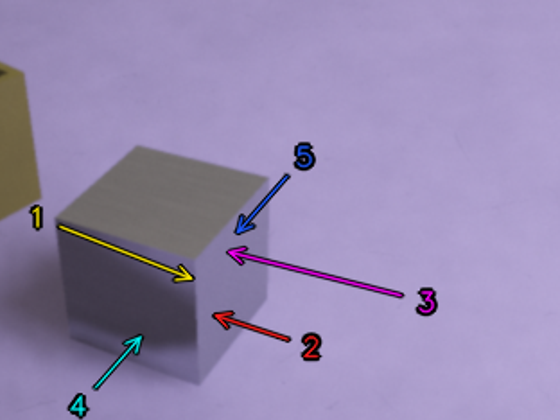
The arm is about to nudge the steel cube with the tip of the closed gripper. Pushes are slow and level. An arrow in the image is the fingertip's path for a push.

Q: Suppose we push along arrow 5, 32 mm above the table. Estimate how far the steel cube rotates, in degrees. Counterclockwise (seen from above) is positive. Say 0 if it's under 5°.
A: -30
